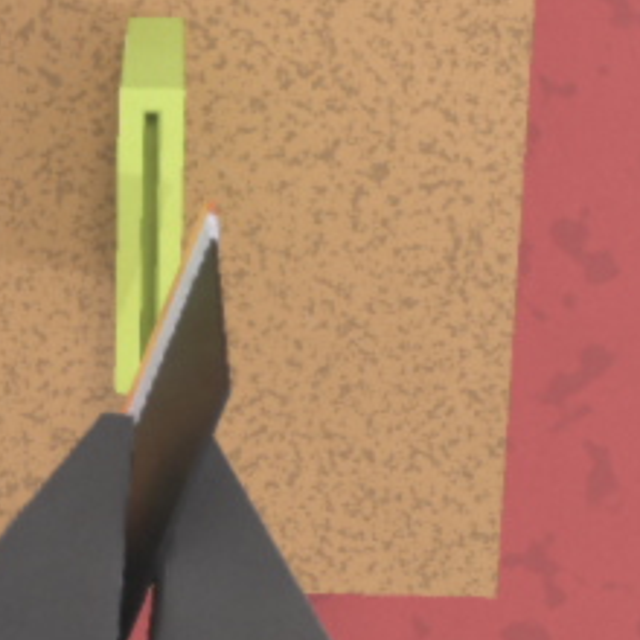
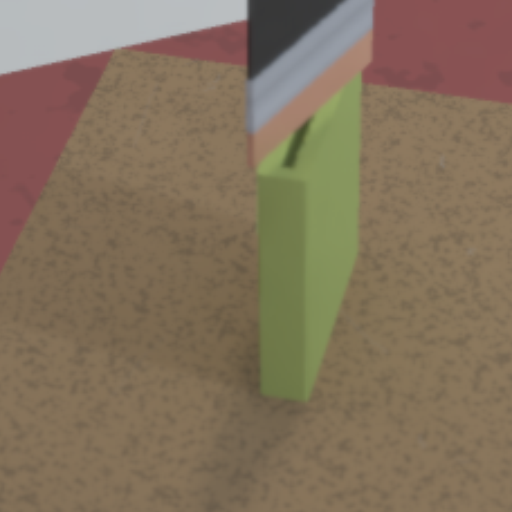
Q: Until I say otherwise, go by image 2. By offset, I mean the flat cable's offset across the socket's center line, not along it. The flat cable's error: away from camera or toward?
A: Toward the camera.
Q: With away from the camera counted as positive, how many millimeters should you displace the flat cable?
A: 5.6 mm
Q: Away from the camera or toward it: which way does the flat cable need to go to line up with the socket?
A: away
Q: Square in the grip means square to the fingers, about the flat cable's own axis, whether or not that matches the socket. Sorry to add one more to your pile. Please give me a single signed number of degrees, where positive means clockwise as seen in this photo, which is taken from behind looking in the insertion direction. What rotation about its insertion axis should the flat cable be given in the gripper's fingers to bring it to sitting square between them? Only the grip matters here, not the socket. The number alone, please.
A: -13
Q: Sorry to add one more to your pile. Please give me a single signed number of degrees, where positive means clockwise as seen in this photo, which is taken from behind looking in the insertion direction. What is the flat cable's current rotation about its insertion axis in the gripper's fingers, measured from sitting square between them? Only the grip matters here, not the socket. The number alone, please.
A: 13
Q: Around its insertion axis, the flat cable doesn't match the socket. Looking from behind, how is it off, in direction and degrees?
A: Clockwise by 20°
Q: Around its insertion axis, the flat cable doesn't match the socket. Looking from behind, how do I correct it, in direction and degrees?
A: Counter-clockwise by 20°
